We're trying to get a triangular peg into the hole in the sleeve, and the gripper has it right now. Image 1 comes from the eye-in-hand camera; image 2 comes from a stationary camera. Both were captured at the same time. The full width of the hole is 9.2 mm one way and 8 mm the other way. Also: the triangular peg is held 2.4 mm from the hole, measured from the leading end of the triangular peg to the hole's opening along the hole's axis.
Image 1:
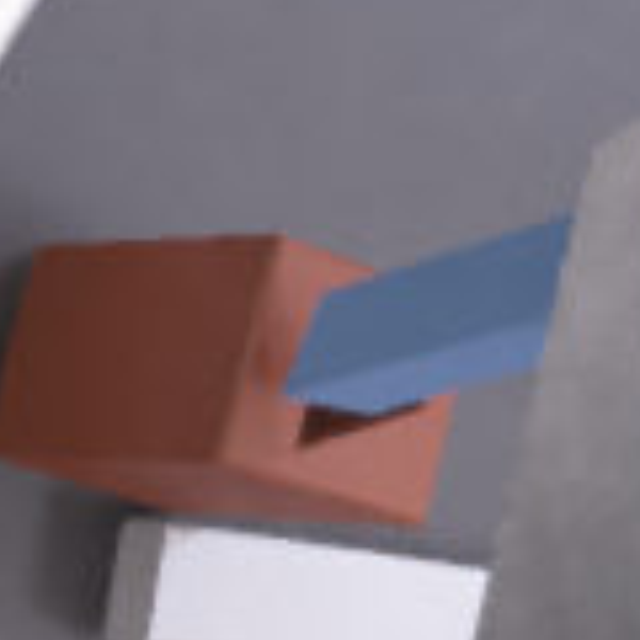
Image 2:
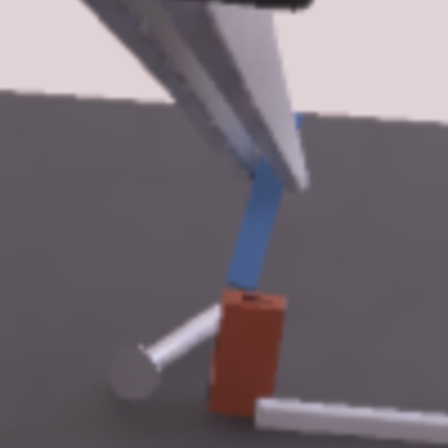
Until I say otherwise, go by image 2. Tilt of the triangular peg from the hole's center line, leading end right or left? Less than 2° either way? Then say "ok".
left

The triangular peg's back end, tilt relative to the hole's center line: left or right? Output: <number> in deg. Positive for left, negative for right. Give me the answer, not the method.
-8

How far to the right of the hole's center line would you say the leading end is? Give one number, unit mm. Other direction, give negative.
-4.0

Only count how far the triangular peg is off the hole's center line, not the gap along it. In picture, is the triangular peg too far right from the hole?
No

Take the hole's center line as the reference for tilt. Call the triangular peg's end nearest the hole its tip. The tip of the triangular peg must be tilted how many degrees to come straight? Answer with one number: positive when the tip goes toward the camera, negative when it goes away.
-16°

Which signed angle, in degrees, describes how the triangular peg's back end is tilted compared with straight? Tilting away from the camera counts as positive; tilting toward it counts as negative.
+16°

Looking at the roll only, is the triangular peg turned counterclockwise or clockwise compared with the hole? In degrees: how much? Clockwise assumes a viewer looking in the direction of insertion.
21° clockwise

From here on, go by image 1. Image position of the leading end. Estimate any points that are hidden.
[321, 369]

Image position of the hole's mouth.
[354, 382]

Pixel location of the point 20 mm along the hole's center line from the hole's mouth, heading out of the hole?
[576, 384]

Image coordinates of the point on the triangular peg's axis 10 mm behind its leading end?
[456, 328]

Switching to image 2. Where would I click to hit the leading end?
[238, 287]

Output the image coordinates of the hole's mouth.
[253, 299]

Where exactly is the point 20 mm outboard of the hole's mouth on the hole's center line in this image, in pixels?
[265, 215]

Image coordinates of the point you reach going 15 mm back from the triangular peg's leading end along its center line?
[255, 225]

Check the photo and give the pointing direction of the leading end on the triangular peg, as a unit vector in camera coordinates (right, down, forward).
[-0.26, 0.95, -0.19]

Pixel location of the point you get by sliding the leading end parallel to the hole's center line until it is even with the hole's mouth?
[236, 297]

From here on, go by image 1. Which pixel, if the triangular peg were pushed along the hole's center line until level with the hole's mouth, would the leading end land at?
[296, 369]

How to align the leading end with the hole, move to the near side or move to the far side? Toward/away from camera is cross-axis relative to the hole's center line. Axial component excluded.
far side

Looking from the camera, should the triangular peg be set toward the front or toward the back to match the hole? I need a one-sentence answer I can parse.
It should be set toward the back.
